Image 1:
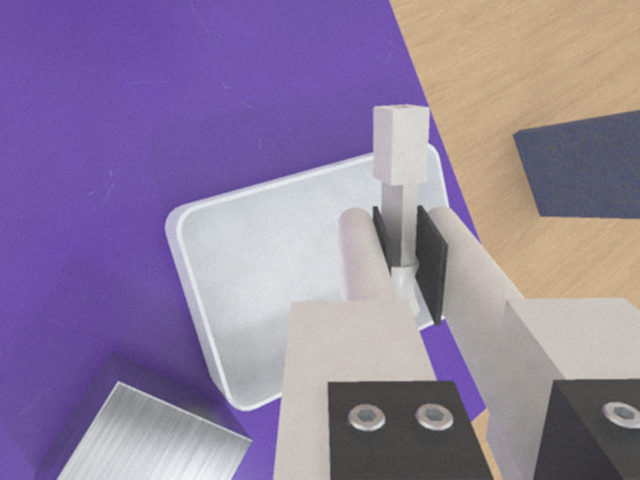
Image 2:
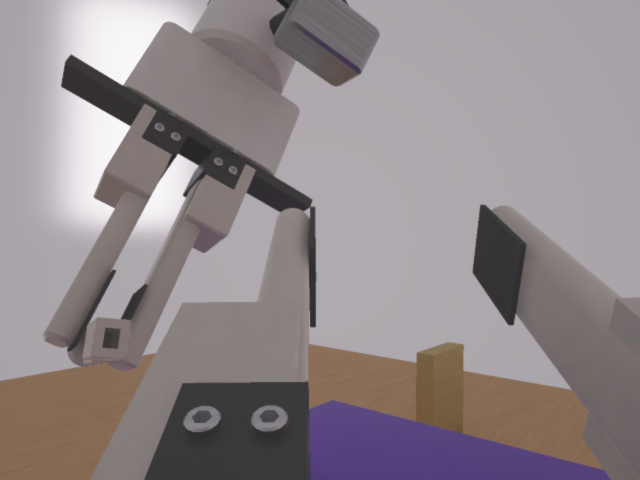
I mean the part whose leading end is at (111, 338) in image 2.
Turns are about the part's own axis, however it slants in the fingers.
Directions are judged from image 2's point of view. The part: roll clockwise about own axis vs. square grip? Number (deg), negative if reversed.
-18
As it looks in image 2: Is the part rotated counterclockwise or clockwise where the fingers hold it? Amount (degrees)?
18° counterclockwise
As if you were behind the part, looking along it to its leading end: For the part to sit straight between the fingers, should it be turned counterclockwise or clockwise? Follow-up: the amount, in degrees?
18° counterclockwise
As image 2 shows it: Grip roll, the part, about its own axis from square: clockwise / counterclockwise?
counterclockwise
